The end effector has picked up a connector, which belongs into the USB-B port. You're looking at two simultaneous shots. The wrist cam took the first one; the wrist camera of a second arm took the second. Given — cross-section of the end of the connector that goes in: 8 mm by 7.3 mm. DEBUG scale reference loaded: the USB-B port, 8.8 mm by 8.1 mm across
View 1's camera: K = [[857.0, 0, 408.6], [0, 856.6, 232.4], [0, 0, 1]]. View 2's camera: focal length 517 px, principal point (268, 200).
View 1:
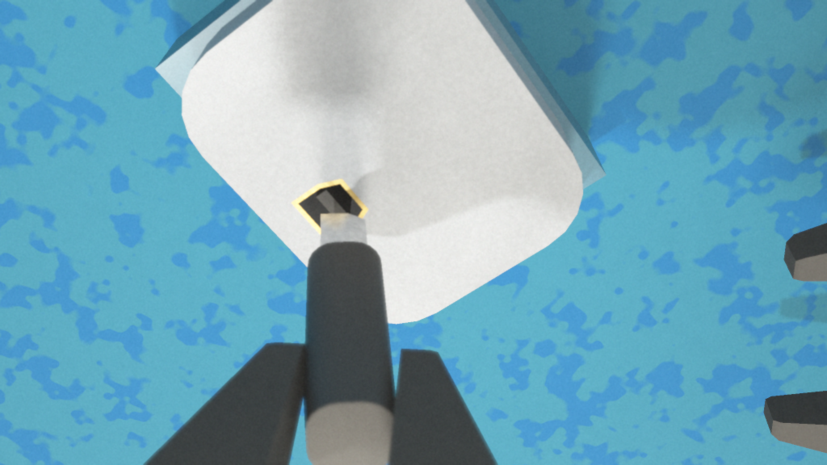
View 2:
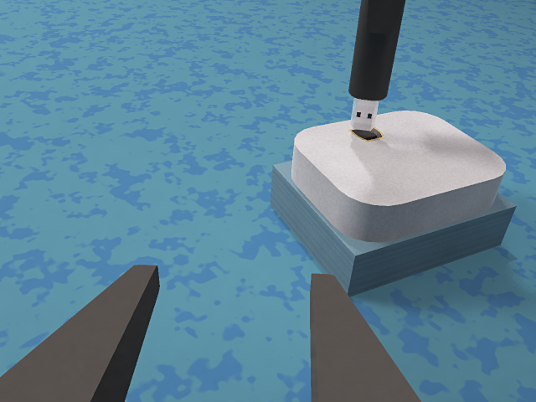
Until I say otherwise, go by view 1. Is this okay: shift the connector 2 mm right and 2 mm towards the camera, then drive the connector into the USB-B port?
No. That move goes the wrong way. Swing the connector's tail end 4 degrees left, pivoting on its tip. Roll it 38 degrees counterclockwise, as seen from its tail end. Shift the connector 2 mm left and 2 mm towards the camera. Then slide it straight in.
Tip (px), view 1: (343, 233)
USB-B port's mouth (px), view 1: (332, 209)
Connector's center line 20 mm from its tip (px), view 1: (345, 303)
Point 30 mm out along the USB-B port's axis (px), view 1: (318, 312)
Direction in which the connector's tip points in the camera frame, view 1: [-0.08, -0.51, 0.86]
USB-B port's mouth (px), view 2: (368, 133)
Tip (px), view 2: (362, 124)
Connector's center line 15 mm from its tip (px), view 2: (369, 83)
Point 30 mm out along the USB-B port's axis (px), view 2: (384, 46)
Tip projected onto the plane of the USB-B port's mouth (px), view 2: (360, 135)
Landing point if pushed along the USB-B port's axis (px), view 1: (344, 222)
